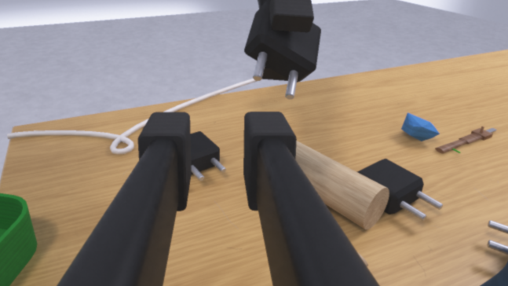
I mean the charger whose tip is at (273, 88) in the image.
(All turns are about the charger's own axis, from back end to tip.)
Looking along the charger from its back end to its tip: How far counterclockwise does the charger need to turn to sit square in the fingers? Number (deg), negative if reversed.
-25

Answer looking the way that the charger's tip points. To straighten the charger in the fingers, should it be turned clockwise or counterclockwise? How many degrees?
Clockwise, 25°
